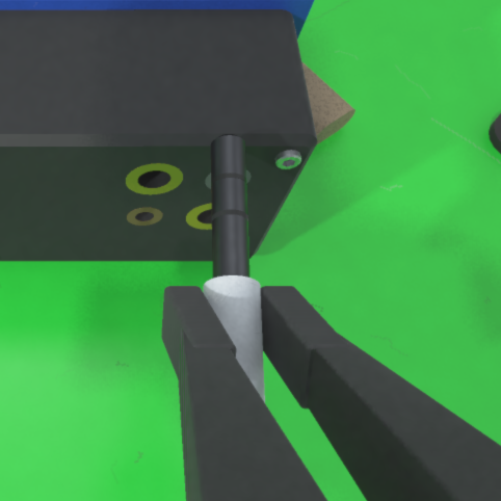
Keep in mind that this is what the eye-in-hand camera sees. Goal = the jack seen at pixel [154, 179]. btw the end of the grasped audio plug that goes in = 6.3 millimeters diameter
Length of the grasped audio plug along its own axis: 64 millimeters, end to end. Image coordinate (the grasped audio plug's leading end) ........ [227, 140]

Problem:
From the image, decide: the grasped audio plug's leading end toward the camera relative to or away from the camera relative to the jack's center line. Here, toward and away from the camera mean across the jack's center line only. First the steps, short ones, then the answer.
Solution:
Tip at [227, 140], jack at [154, 179]
Gap along the axis ≈ 2.7 mm
Pushed straight in, it lands at [226, 129]
Its miss has a component of 40.2 px toward the camera
Scale that way ≈ 2.8 px/mm
Offset = 40.2 / 2.8 = 14.4 mm
So: Toward

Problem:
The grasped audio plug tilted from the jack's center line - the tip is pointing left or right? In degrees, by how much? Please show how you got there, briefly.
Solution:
Tip at [227, 140]
30 mm back along its center line: [231, 286]
If it were straight, that would be at [247, 284]
The difference has a component of 15.9 px left
At about 5.99 px/mm, that's 15.9 / 5.99 = 2.7 mm
Its back end leans asin(2.7 / 30) = 5° that way, so its tip points right
So: Right, 5 degrees

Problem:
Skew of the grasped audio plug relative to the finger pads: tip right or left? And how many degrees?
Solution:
Right, 5 degrees

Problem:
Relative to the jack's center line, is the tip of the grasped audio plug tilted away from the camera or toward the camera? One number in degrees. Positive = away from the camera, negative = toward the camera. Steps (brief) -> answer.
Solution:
If it were straight, the grasped audio plug would be seen about 56° from end-on
It's seen about 57° from end-on
Its back end leans 57 - 56 = 1° away from the camera, so its tip points toward the camera
So: -1

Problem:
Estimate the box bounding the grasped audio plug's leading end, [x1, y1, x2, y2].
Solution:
[215, 133, 239, 147]

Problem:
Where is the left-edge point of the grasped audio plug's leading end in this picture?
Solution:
[215, 141]

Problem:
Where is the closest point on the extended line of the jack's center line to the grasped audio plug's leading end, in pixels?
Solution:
[155, 190]
